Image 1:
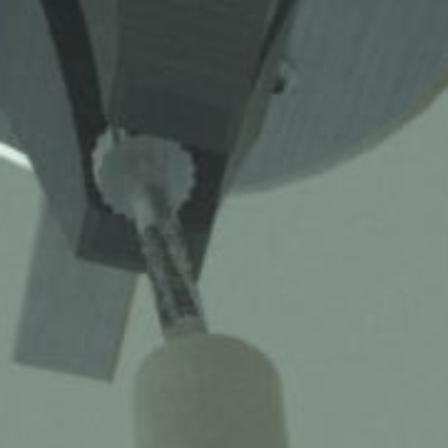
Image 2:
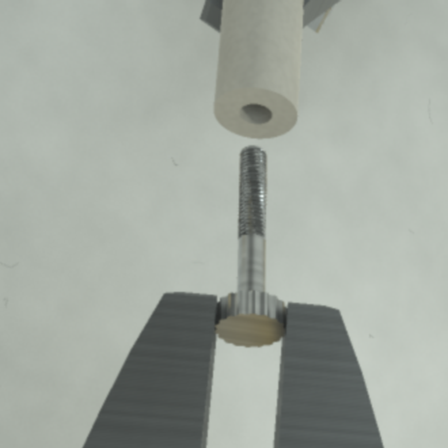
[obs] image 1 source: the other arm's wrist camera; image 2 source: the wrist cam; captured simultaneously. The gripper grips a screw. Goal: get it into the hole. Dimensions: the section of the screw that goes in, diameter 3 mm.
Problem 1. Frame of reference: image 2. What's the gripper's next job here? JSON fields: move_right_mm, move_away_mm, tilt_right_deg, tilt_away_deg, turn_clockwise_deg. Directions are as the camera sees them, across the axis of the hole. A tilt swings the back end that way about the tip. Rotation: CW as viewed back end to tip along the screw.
{"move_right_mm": 0.0, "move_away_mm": 1.0, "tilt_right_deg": -2, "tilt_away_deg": 6, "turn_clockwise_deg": 0}
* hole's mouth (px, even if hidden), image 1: (206, 395)
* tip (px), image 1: (186, 336)
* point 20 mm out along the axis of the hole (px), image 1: (192, 216)
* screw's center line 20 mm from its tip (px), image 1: (145, 175)
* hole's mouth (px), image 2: (255, 114)
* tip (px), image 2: (253, 153)
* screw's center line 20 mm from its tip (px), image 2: (250, 311)
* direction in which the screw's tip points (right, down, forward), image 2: [-0.03, -0.91, 0.42]
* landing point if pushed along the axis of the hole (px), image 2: (256, 108)
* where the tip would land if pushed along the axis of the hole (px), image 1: (190, 393)
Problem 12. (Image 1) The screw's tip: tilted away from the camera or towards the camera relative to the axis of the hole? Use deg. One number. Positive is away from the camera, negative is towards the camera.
-1
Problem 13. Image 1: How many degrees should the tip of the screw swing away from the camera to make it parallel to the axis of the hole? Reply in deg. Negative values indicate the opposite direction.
1
